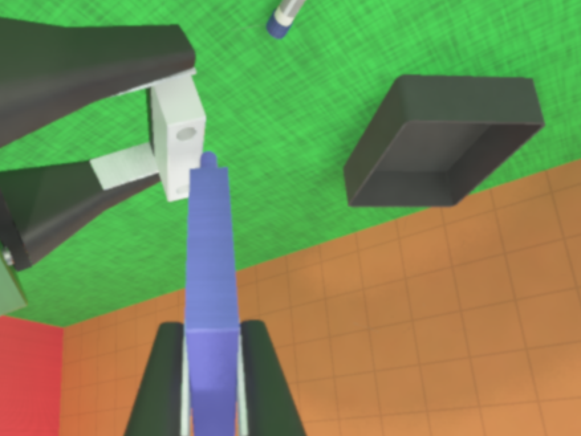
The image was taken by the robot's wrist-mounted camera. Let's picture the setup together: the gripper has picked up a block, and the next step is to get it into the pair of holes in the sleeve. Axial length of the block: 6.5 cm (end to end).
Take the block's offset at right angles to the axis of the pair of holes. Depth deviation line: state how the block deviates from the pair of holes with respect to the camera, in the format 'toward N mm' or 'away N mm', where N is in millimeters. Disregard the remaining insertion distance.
away 6.1 mm
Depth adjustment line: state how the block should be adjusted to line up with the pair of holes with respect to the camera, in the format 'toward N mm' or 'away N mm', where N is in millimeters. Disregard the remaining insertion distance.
toward 6.1 mm
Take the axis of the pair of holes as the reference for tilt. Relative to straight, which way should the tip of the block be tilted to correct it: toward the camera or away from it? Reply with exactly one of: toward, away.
toward
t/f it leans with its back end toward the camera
true
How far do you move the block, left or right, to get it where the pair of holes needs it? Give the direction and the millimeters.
3.2 mm left
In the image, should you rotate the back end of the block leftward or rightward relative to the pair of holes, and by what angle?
Rightward, 11°
